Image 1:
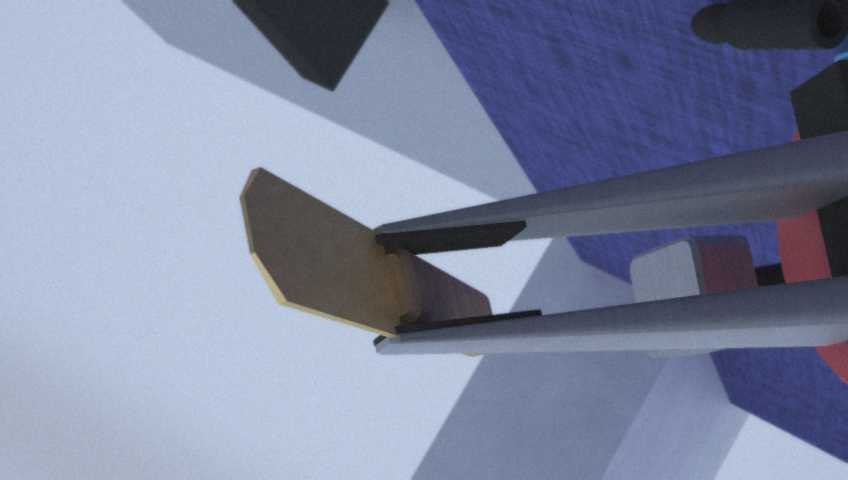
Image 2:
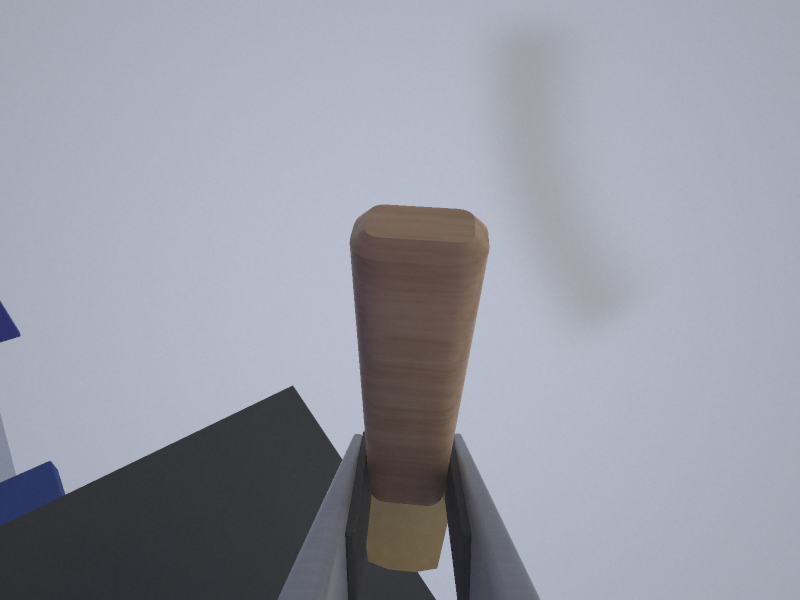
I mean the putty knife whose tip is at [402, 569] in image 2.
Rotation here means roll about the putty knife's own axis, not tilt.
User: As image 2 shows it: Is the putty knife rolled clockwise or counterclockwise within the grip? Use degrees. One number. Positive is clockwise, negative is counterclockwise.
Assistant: 5
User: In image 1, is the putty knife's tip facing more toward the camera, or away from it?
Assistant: toward
